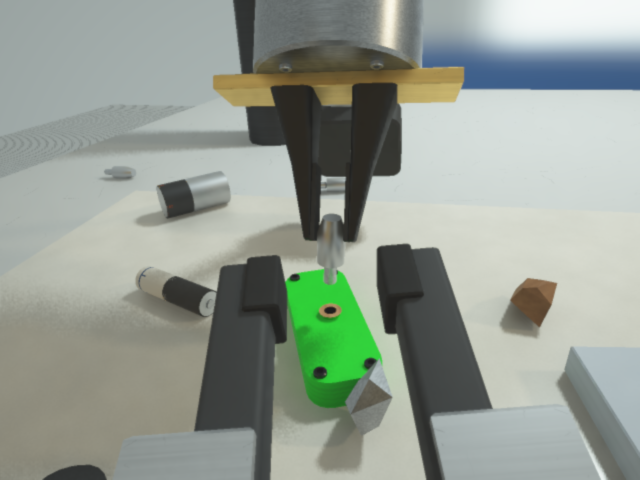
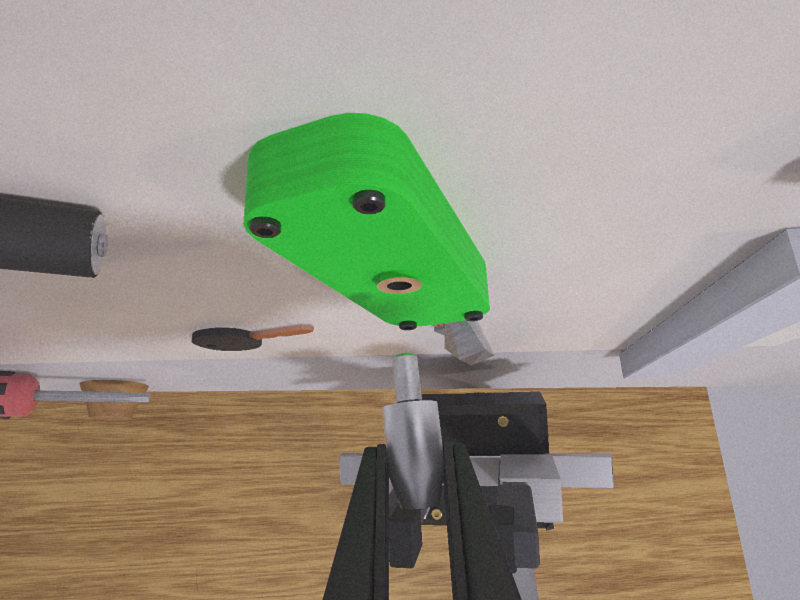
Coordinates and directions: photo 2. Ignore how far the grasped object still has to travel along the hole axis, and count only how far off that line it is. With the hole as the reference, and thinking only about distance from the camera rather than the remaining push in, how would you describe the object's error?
Further from the camera than the target
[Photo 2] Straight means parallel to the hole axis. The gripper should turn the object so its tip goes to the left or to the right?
So the tip goes to the right.
